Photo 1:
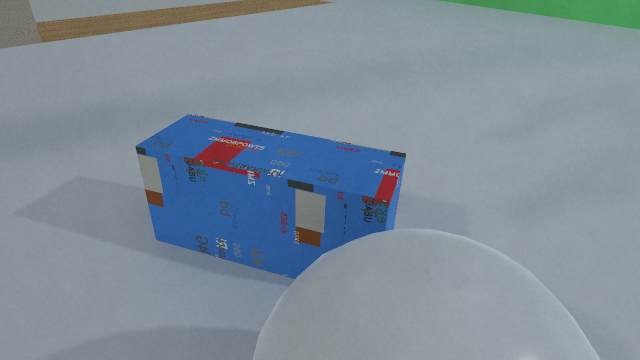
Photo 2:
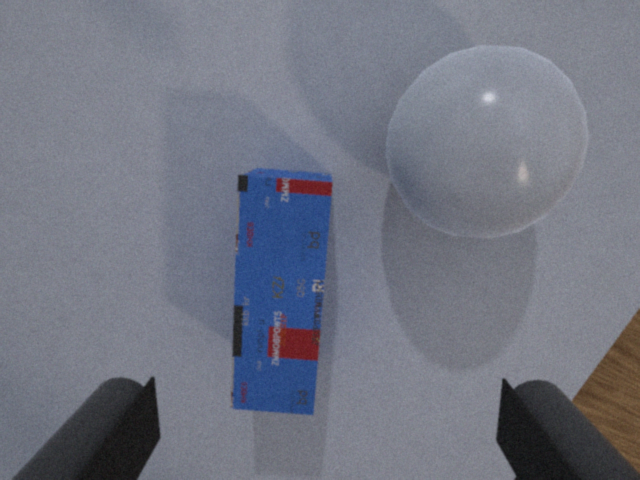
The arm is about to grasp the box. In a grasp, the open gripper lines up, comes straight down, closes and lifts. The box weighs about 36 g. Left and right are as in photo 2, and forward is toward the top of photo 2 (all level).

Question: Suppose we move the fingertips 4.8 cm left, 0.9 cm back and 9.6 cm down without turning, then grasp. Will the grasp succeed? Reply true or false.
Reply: false

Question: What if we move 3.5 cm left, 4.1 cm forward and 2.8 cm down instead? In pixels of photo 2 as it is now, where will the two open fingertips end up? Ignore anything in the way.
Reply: (48, 190) and (326, 190)

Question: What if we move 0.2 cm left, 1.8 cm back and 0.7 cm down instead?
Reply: (167, 460) and (470, 463)
